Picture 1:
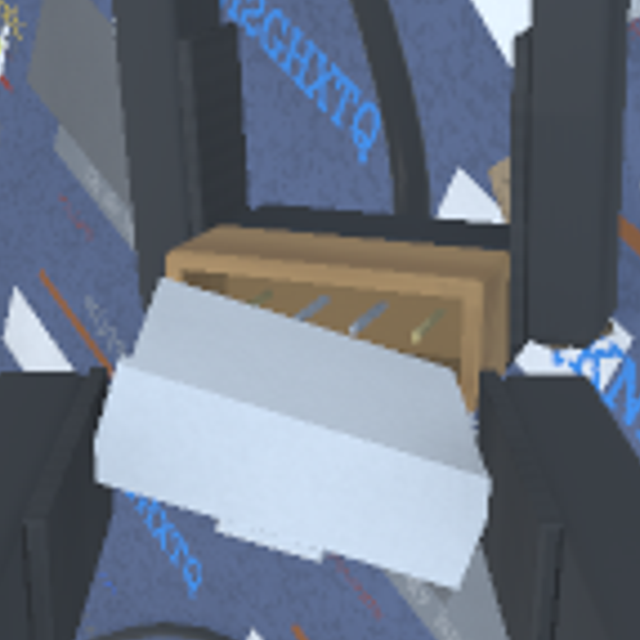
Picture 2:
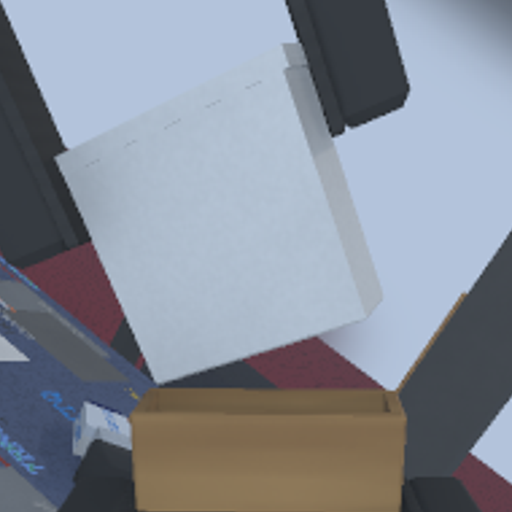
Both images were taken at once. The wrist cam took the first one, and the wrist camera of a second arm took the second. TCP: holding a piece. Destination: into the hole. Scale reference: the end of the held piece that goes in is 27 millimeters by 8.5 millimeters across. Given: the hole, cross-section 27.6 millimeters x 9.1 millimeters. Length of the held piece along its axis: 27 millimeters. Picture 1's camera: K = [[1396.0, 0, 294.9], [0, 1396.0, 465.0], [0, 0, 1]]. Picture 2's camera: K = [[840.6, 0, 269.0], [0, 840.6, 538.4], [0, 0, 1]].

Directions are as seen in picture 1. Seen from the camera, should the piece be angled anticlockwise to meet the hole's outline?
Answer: Yes

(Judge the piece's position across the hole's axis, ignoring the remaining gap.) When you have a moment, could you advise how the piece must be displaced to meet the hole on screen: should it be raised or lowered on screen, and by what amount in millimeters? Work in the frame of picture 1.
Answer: Raised, 1 mm

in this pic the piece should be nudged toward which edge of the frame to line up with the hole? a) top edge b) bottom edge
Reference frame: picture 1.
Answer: a

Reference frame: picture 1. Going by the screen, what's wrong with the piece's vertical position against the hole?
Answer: It's low

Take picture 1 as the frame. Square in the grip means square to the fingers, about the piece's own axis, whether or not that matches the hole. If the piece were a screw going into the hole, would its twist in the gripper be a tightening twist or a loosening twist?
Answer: It would be a tightening twist of 17.9 degrees.

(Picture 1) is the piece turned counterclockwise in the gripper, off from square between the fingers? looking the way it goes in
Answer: no

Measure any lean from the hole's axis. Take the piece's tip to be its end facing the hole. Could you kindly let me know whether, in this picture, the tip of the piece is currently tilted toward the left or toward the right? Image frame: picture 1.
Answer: The tip is tilted toward the left.

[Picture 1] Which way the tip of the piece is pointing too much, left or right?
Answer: It points too much to the left.
